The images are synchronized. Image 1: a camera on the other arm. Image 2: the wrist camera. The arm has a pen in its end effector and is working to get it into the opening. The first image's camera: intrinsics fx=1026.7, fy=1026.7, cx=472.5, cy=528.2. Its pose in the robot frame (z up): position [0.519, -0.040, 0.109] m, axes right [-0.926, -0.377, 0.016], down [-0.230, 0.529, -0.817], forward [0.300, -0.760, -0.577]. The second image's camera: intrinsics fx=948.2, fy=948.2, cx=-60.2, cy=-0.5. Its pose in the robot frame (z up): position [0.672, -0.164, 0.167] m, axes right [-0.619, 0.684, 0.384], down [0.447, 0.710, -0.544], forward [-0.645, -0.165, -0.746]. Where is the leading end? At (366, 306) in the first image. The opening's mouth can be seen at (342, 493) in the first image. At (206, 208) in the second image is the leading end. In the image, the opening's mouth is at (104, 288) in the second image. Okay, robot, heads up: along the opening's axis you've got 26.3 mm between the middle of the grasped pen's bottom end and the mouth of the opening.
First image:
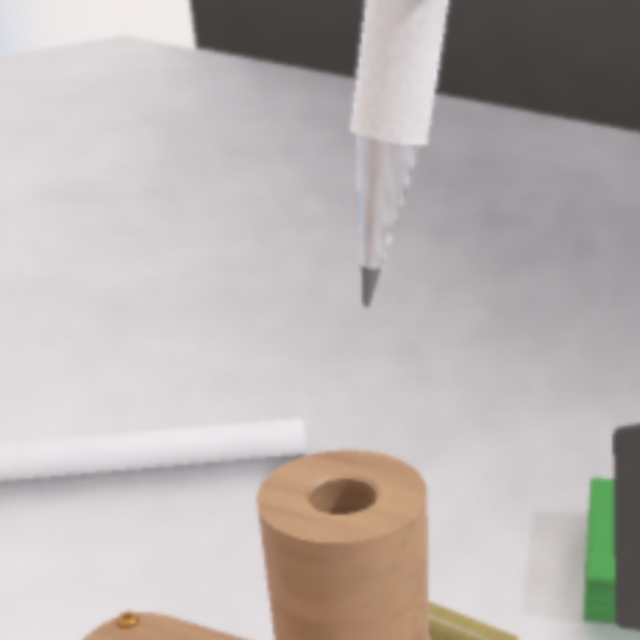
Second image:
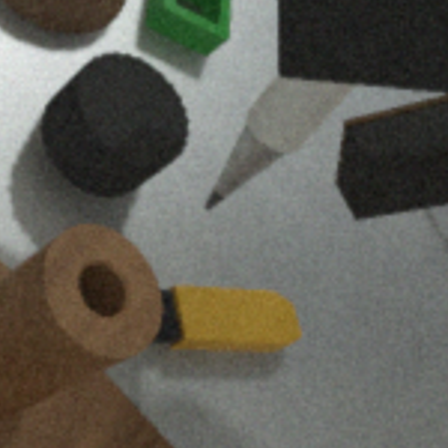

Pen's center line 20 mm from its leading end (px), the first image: (390, 122)
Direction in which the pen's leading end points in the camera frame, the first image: [-0.18, 0.88, 0.45]
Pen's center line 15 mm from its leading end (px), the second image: (260, 145)
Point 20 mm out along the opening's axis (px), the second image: (173, 245)
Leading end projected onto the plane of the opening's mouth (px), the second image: (113, 268)
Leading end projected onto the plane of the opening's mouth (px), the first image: (375, 496)
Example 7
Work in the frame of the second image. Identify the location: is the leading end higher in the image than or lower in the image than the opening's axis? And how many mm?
2.0 mm higher
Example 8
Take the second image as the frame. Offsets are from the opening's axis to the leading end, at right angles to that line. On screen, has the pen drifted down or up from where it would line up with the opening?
Up
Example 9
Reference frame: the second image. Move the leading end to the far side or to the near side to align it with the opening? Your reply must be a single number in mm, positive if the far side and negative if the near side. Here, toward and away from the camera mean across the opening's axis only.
-3.9
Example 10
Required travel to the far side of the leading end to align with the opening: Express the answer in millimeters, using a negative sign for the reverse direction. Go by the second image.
-3.9
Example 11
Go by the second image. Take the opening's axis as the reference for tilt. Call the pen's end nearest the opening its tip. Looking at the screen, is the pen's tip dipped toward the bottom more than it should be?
Yes
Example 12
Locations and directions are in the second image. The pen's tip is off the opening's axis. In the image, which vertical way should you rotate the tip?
Up
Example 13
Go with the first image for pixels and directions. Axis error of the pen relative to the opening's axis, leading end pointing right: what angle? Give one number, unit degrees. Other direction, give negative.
-10
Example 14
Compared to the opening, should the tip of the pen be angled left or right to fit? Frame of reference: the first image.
Right.
